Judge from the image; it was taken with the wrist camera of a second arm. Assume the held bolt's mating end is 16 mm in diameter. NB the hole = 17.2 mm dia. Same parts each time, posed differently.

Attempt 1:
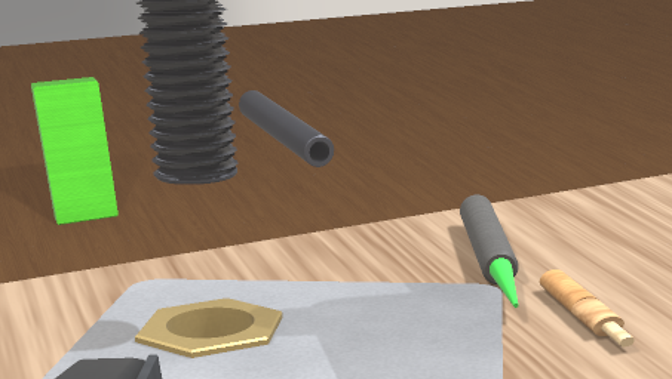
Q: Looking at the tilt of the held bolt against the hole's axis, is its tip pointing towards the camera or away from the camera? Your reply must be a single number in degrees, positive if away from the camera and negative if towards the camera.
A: 0
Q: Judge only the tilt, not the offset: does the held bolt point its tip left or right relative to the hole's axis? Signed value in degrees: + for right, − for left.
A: 0

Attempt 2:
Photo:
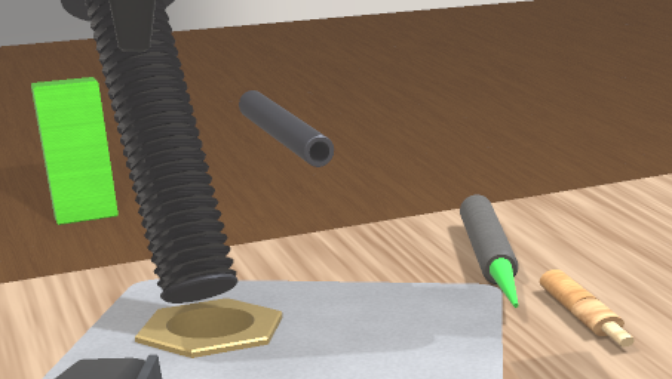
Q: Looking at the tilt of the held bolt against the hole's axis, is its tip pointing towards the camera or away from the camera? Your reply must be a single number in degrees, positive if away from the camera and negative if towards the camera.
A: -33
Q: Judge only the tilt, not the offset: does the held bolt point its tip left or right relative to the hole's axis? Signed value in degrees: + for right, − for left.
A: 9

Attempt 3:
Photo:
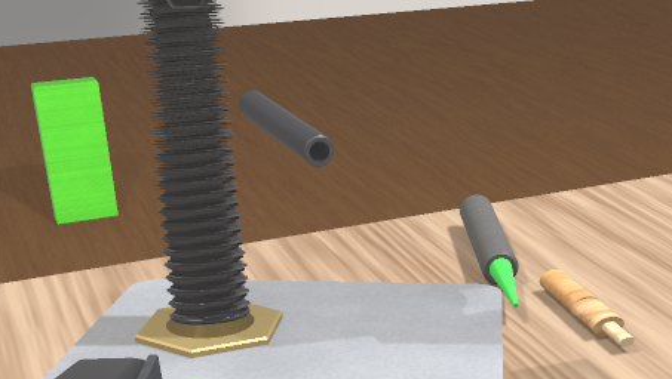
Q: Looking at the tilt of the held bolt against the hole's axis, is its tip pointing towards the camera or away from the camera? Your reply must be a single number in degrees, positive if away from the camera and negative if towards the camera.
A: -8
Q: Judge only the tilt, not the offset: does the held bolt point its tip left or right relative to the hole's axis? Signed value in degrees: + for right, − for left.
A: 0

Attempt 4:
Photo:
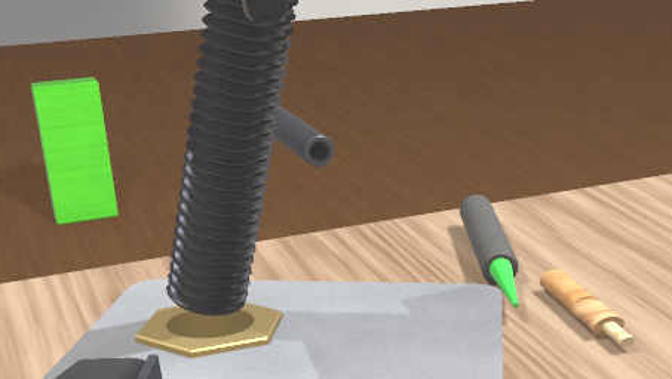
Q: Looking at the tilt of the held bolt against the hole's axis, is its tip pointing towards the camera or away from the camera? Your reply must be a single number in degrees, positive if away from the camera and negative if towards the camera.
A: 10
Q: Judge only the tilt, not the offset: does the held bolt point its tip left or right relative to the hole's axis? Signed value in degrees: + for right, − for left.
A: -12

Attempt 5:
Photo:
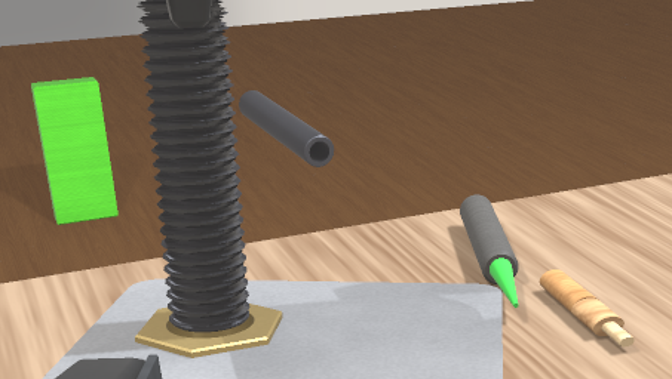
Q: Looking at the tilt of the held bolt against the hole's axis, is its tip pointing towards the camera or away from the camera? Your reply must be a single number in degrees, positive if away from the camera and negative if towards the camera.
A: 0
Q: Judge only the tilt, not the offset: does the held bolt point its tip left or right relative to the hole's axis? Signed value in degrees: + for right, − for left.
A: 0

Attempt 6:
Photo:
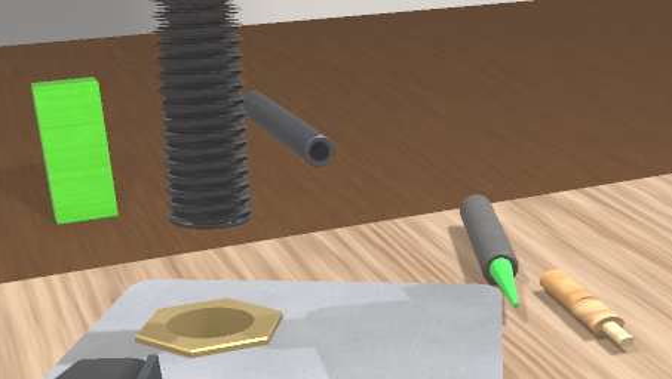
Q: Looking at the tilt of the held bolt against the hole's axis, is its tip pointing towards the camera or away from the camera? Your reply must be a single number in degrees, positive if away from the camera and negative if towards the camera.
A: -3
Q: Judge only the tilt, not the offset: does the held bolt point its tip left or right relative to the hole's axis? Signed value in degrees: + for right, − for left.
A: -1
